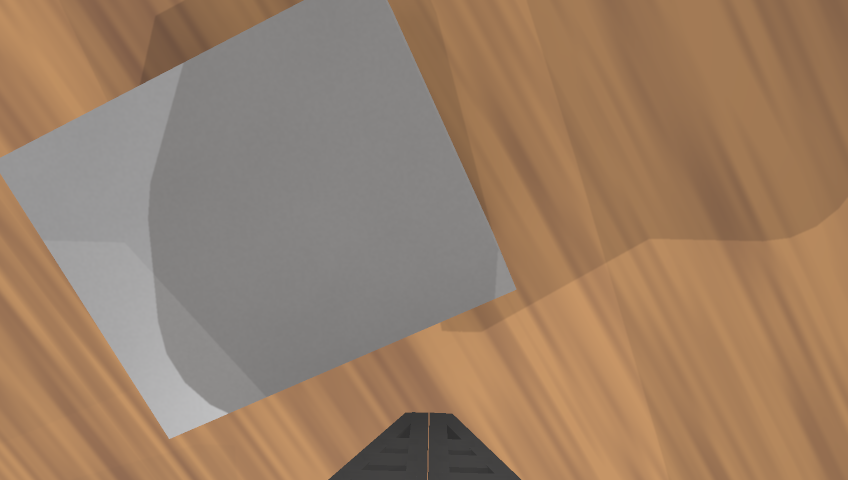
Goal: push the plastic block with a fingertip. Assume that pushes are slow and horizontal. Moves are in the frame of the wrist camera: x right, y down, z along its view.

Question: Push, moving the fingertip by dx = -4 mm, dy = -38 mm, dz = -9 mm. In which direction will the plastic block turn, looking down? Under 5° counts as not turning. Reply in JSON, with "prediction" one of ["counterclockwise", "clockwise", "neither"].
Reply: {"prediction": "counterclockwise"}
